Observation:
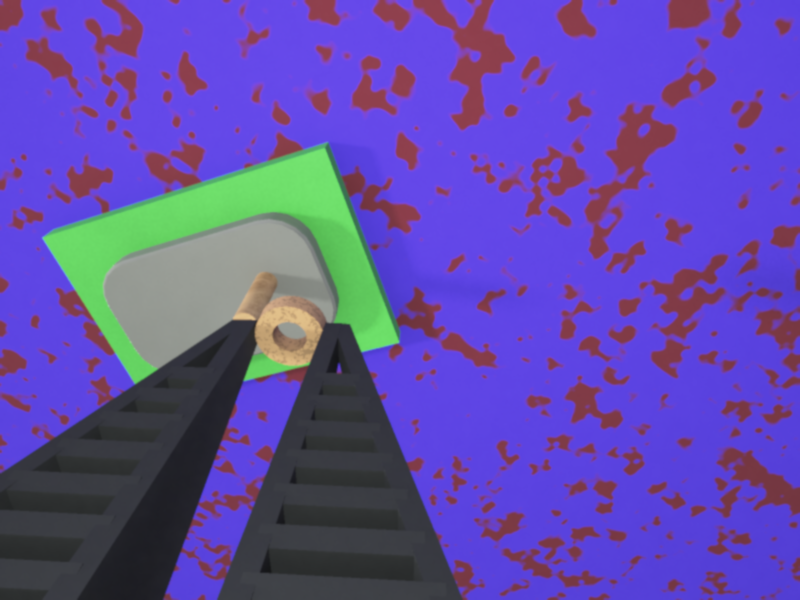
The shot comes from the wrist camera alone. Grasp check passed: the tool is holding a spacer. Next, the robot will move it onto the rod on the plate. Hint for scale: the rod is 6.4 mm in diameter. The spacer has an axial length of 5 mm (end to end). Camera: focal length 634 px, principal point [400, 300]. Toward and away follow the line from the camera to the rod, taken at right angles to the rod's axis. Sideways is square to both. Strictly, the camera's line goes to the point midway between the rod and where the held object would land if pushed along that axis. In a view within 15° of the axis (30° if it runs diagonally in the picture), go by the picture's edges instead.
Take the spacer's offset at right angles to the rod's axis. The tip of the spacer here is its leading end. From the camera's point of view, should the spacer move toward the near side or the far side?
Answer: Toward the far side.
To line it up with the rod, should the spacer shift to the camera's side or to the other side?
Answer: the other side
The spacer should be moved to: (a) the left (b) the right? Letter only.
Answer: a
